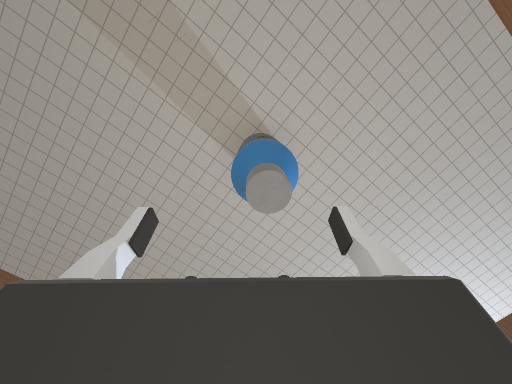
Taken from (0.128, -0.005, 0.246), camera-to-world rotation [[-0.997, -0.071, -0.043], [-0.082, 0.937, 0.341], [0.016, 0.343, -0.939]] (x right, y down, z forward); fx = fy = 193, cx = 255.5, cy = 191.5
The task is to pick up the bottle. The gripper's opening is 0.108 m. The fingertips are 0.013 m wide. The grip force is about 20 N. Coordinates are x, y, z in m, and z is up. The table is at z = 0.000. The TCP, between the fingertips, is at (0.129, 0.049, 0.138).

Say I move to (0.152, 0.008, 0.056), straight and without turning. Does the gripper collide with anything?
Yes
